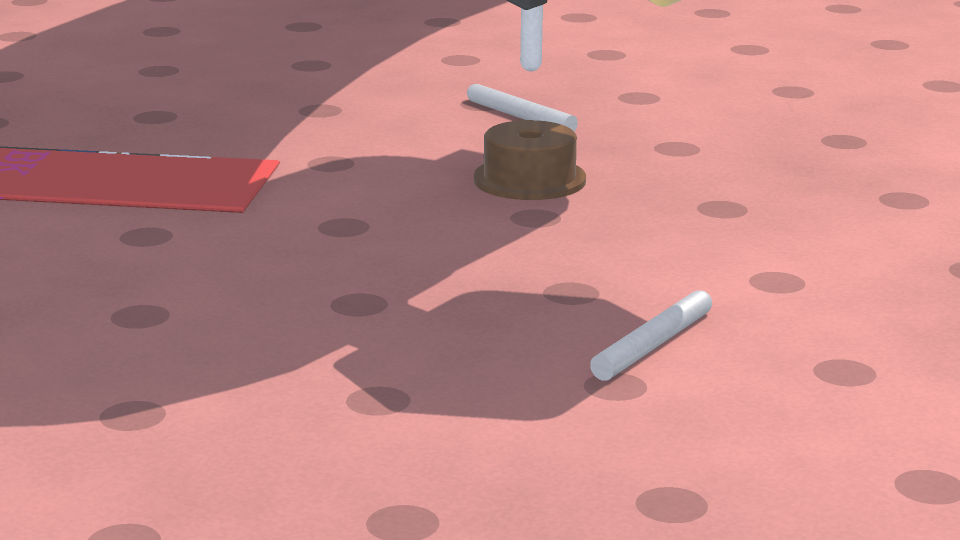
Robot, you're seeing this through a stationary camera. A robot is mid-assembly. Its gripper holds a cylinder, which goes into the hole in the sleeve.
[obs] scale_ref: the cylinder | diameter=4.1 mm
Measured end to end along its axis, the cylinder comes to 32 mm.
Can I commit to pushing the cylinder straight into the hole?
Yes. It's lined up and straight, so slide it straight in.
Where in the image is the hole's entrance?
[530, 133]
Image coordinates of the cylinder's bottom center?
[530, 70]
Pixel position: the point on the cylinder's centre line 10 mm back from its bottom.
[531, 19]
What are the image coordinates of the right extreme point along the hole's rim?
[542, 133]
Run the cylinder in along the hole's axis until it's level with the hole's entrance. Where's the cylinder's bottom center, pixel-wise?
[529, 133]
